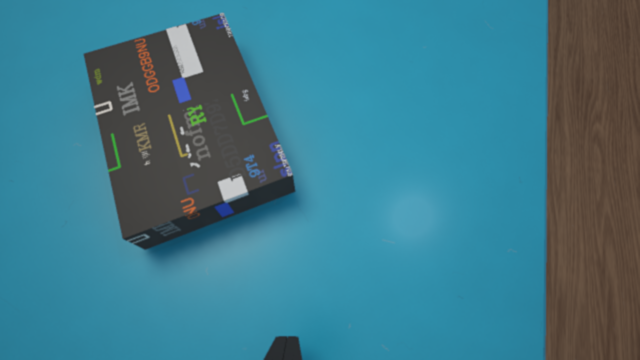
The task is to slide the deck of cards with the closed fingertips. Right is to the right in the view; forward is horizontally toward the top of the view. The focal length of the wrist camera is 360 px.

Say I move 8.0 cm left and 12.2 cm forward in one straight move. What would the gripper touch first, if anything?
The deck of cards
